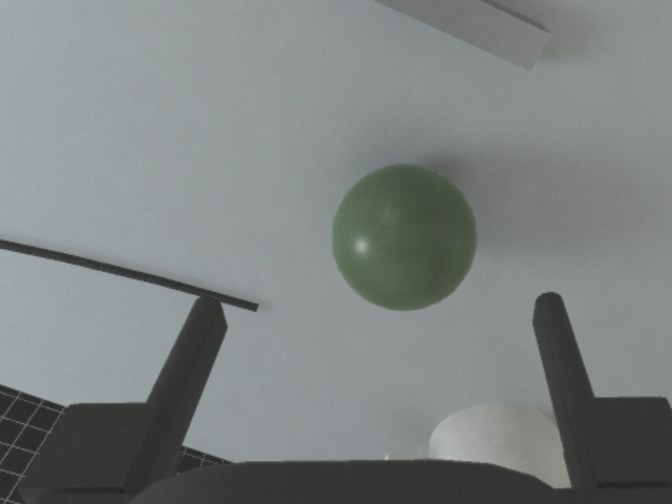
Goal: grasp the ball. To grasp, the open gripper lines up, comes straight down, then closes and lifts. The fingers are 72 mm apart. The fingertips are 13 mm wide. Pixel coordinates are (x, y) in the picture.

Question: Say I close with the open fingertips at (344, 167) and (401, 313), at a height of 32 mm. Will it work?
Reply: Yes.
